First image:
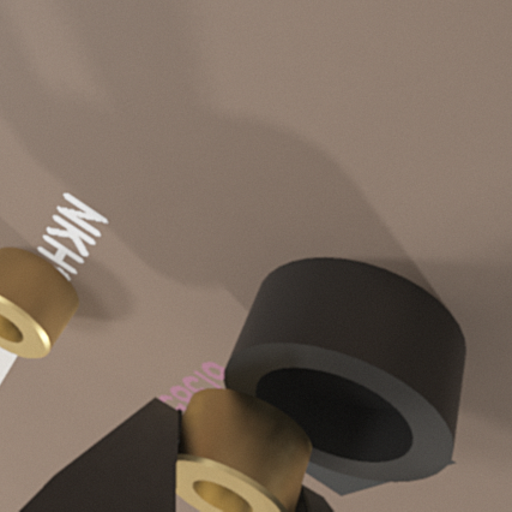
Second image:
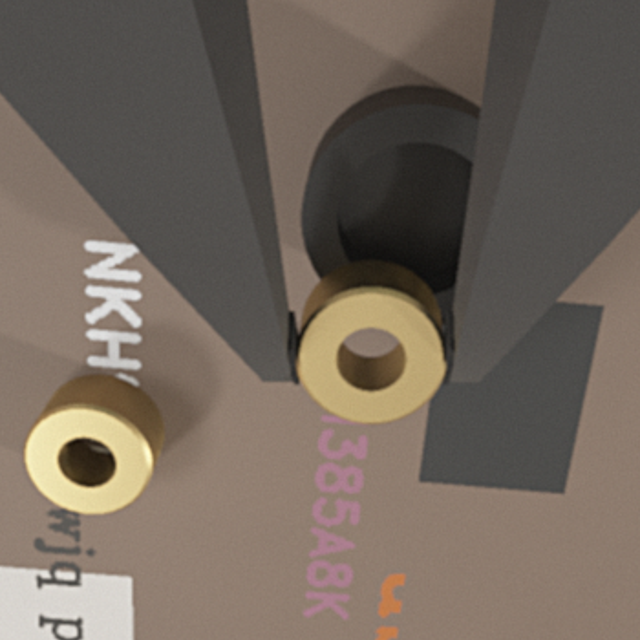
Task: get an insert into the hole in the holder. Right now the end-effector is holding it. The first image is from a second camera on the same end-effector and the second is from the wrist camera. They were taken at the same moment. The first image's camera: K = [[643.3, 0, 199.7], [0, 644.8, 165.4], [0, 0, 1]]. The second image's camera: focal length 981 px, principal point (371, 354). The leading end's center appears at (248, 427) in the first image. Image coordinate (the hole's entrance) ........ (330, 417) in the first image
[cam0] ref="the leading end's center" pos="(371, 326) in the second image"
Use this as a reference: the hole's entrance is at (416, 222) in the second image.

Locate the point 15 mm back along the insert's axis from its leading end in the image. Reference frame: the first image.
(223, 494)
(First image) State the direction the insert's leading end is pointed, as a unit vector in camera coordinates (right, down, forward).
[0.39, -0.63, 0.67]
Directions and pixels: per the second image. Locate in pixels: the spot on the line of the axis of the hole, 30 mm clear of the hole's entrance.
(424, 275)
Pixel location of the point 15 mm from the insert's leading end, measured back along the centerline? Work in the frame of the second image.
(371, 358)
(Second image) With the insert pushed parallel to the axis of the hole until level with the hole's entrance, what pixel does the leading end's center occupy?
(371, 326)
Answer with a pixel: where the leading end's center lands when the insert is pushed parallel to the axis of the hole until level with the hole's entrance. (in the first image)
(248, 426)
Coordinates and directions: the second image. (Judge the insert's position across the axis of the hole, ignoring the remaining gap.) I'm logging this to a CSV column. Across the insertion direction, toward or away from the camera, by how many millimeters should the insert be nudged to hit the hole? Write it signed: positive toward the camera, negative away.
21
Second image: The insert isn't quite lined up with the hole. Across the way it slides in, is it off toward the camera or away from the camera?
away
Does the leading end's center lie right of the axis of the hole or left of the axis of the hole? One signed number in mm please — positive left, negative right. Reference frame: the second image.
10
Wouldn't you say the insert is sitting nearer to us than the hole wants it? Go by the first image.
No
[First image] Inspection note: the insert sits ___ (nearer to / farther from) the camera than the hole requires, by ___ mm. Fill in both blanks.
Farther from, 18 mm
